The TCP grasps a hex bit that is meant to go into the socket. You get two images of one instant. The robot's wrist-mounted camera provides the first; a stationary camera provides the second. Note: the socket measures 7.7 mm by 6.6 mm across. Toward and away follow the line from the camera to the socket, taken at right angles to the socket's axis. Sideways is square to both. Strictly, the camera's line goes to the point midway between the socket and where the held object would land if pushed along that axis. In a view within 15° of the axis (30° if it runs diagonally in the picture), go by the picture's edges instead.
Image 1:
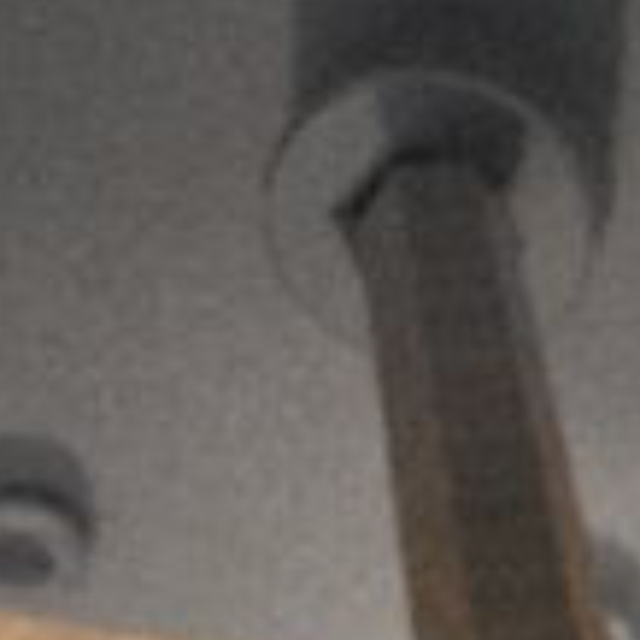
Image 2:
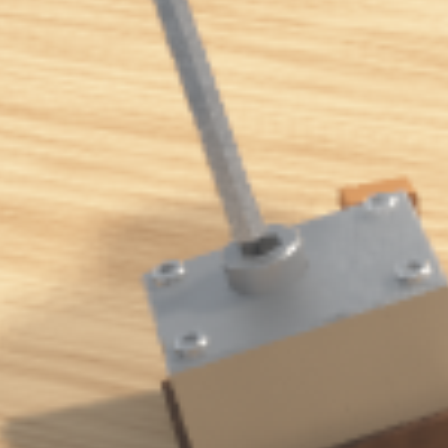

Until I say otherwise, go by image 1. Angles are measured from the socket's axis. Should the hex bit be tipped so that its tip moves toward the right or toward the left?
Its tip should move toward the right.

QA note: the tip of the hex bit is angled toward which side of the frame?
Left

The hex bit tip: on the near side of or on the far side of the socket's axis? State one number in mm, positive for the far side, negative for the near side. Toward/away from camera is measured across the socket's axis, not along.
-1.3

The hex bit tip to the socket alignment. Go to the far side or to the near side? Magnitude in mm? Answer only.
1.3 mm to the far side
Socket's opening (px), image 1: (427, 228)
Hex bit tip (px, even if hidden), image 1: (433, 220)
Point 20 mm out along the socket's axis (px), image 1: (331, 456)
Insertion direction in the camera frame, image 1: [-0.01, -0.41, 0.91]
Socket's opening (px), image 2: (259, 245)
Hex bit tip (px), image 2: (250, 239)
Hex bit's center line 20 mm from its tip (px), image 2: (216, 138)
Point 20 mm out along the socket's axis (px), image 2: (230, 151)
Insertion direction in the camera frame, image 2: [0.27, 0.89, 0.36]
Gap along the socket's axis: 1.5 mm
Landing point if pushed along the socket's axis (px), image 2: (252, 246)
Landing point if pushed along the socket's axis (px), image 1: (440, 205)
